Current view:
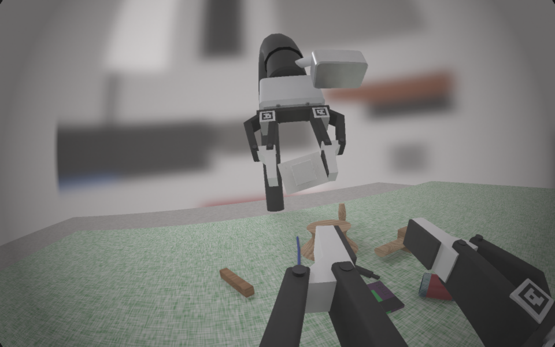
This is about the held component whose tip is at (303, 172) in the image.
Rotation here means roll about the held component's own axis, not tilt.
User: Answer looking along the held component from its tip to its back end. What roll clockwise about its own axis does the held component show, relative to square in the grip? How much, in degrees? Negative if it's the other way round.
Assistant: -12.6
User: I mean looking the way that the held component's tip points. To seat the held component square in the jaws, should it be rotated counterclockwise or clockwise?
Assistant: counterclockwise
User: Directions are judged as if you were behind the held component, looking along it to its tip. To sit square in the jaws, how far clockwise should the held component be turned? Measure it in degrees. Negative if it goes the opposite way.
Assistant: -12.6
